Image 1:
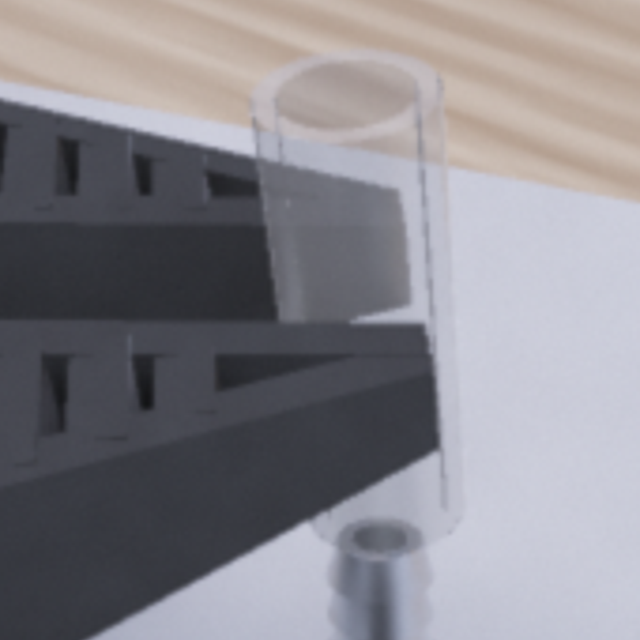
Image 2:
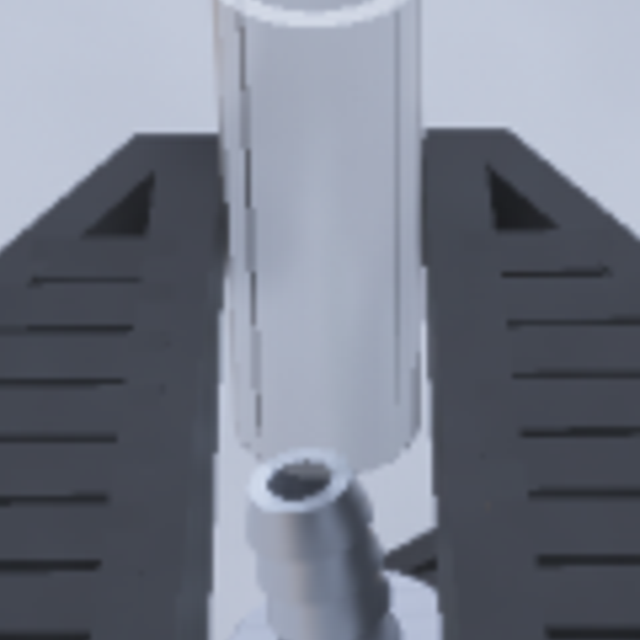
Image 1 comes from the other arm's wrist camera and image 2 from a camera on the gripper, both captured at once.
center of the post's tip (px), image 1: [379, 538]
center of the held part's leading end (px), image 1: [386, 507]
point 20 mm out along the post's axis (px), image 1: [377, 260]
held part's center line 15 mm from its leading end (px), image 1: [368, 315]
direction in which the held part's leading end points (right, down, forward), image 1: [0.07, 0.69, 0.72]
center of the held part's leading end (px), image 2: [327, 418]
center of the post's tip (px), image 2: [299, 480]
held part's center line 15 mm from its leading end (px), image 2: [321, 202]
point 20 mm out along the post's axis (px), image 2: [228, 182]
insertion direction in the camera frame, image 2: [0.20, 0.87, 0.46]
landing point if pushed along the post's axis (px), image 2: [339, 471]
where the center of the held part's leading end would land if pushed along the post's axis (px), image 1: [387, 555]
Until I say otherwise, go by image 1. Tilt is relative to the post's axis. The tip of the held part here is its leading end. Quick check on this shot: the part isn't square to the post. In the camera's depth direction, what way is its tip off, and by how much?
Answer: Away from the camera, 10°
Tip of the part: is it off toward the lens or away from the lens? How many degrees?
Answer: Away from the lens, 10°
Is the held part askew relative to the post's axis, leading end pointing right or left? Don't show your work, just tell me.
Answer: right
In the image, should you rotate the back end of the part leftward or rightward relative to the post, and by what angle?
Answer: Rightward, 4°
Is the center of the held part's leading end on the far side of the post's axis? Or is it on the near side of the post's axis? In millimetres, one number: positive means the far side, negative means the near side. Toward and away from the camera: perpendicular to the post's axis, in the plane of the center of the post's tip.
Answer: -2.3
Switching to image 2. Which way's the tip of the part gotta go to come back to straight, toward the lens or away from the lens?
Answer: Toward
